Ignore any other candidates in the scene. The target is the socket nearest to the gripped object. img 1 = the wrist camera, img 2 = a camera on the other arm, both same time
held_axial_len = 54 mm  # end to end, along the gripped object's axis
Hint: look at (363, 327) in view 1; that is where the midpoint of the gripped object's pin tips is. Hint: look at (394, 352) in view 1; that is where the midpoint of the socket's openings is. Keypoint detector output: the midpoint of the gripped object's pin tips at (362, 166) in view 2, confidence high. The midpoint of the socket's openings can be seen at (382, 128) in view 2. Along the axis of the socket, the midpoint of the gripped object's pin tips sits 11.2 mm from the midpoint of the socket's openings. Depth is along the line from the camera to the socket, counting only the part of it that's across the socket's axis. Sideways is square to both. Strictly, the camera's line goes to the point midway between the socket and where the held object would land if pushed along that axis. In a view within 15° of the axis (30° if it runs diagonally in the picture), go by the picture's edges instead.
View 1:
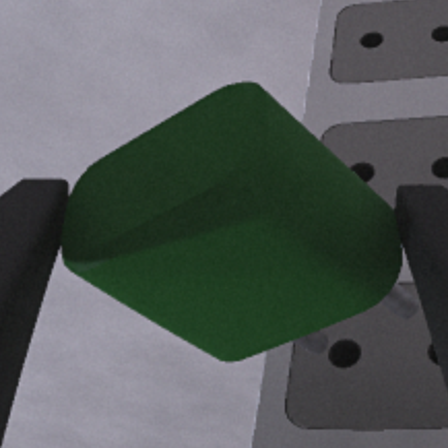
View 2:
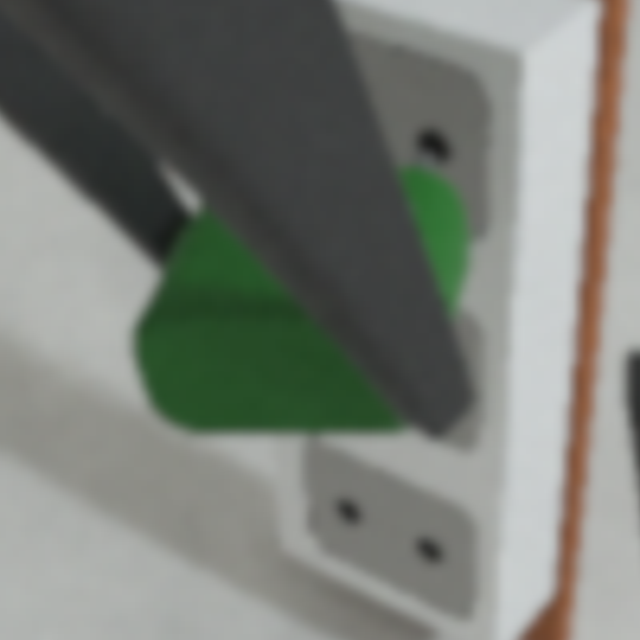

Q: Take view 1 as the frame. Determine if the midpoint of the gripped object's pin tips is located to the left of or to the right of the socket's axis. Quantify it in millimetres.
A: 4.0 mm left
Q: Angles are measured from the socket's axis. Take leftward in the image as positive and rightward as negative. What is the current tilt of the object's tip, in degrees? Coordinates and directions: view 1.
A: -24°
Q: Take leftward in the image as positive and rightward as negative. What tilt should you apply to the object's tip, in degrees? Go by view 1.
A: 24°
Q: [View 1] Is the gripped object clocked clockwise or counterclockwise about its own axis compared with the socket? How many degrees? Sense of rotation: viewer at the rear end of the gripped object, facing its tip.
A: 10° counterclockwise
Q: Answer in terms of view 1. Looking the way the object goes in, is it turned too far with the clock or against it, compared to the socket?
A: Against it
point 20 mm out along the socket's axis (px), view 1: (379, 300)
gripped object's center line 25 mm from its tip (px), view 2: (326, 253)
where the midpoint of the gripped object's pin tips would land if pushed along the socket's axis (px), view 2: (404, 133)
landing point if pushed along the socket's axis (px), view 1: (372, 355)
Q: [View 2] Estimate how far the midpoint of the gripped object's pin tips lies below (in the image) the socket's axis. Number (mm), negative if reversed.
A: +2.7
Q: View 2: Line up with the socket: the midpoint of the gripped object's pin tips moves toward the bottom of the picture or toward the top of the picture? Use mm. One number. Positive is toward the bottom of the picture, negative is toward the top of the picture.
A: -2.7
